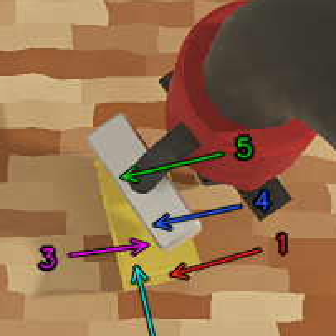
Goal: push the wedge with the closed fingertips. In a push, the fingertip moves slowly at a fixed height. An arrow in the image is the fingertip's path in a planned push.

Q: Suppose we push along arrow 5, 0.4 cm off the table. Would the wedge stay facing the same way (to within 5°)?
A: No.

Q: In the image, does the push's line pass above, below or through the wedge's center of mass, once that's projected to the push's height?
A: Above it

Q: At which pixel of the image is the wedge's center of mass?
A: (148, 232)

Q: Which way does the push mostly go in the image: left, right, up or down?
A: left
